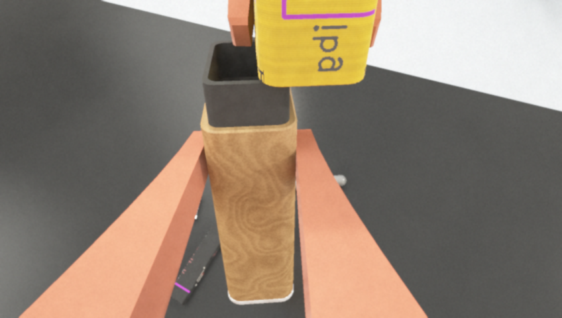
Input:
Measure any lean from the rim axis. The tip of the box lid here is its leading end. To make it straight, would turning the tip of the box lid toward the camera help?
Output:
Yes
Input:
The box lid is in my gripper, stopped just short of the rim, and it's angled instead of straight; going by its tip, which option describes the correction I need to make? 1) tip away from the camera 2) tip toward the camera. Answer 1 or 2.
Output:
2
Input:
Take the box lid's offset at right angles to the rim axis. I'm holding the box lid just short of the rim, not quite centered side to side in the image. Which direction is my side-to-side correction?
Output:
Leftward.
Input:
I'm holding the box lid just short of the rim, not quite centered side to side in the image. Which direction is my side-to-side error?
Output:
Rightward.
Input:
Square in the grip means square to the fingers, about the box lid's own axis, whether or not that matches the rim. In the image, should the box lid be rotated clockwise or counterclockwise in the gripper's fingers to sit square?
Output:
clockwise
